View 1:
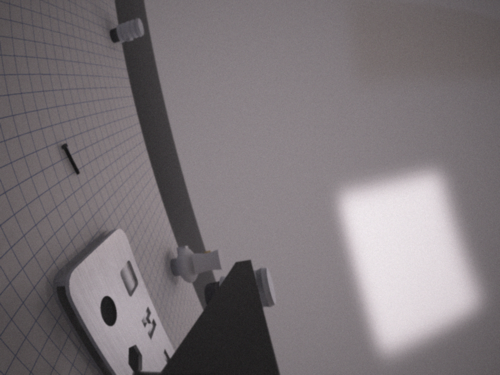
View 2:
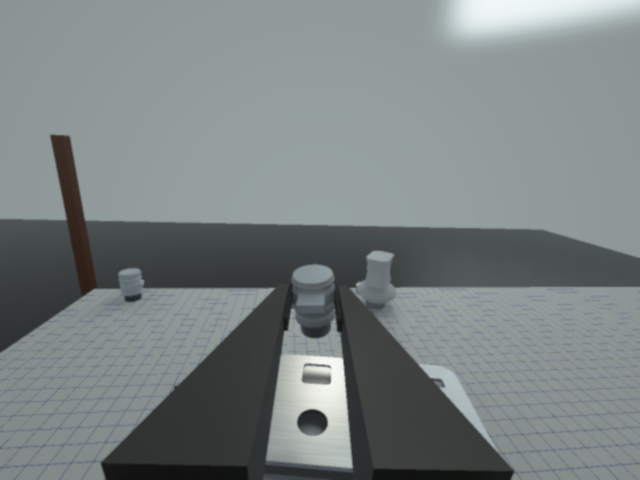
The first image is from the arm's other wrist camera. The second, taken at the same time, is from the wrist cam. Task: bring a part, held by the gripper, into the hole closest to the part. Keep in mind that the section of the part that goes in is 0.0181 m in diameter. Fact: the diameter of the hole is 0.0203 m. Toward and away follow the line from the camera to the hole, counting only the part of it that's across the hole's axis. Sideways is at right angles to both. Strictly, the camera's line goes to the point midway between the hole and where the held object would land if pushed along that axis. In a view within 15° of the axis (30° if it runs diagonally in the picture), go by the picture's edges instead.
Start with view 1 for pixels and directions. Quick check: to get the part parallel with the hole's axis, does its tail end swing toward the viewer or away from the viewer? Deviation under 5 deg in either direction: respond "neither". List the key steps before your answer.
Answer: If it were straight, the part would be seen about 79° from end-on
It's seen about 71° from end-on
Its tail end leans 79 - 71 = 8° toward the viewer, so its leading end points away from the viewer
Final answer: away
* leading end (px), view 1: (210, 298)
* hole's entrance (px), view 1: (108, 311)
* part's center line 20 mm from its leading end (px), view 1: (242, 292)
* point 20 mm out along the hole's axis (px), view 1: (135, 308)
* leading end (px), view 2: (315, 328)
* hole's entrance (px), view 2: (312, 421)
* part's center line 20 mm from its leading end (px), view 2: (314, 299)
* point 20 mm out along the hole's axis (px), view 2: (313, 396)
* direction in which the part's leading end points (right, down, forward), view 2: [0.04, 0.93, 0.37]
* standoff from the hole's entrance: 69.0 mm
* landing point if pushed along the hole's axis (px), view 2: (311, 421)
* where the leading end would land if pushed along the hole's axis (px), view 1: (108, 310)
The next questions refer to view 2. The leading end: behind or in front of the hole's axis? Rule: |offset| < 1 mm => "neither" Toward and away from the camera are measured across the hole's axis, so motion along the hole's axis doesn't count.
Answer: neither
